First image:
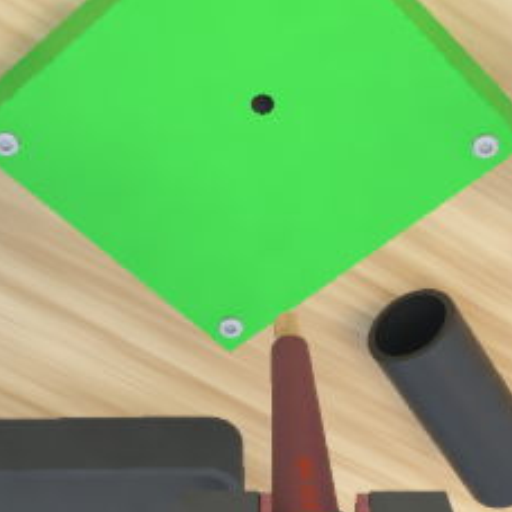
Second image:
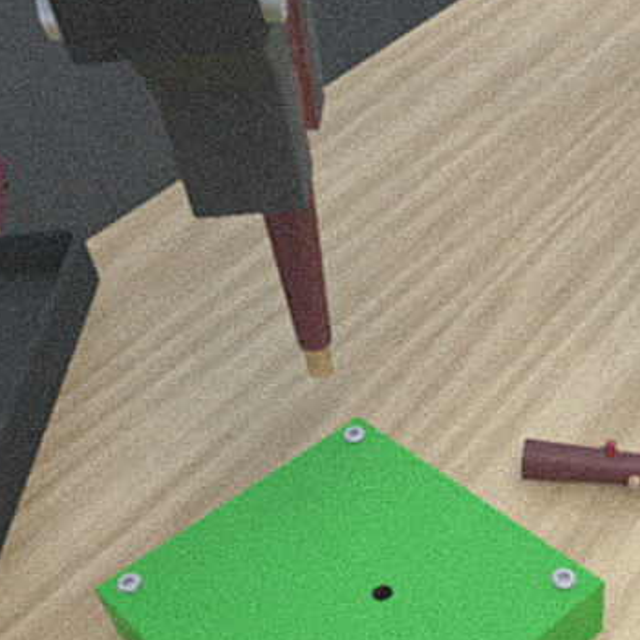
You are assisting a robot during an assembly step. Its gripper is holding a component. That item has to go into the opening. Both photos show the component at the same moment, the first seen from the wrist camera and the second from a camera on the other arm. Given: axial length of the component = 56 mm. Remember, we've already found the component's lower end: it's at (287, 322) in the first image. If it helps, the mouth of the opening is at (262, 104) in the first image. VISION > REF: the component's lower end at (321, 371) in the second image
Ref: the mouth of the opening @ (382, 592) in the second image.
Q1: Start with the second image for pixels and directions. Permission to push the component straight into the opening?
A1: No. Swing the component's rear end 3° away from the camera, pivoting on its tip. Move the component 2 mm right and 3 mm away from the camera. Then slide it straight in.
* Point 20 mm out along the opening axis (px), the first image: (262, 168)
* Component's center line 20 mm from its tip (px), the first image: (297, 427)
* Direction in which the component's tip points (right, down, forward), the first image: [-0.04, -0.51, 0.86]
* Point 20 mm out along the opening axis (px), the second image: (366, 520)
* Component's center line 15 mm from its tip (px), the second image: (304, 285)
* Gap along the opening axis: 56 mm
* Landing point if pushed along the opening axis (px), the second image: (375, 607)
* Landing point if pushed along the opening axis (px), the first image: (282, 109)
